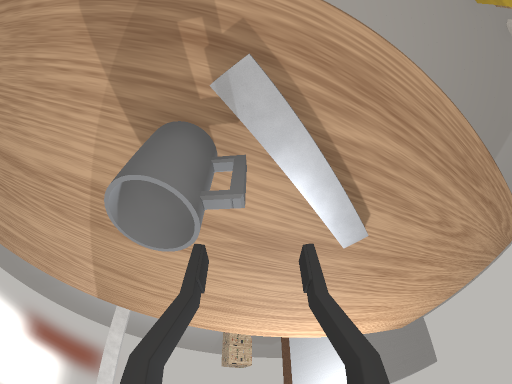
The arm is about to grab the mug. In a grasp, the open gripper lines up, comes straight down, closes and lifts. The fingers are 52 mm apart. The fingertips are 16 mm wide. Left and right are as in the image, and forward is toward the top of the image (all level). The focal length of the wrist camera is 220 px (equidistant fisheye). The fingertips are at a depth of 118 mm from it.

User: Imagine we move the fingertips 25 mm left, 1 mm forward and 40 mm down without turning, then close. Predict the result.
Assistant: It's held firmly, and lifts cleanly.

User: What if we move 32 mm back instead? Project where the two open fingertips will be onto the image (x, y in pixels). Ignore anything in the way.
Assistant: (215, 281) and (293, 280)

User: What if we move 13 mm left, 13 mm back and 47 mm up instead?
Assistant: (176, 337) and (281, 342)

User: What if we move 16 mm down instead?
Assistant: (210, 231) and (296, 231)

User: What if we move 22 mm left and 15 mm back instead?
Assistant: (177, 265) and (261, 268)

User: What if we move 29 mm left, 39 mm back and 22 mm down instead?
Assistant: (183, 258) and (250, 260)

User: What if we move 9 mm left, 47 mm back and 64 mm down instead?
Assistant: (215, 227) and (272, 227)

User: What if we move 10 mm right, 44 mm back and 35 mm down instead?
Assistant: (234, 251) and (298, 250)
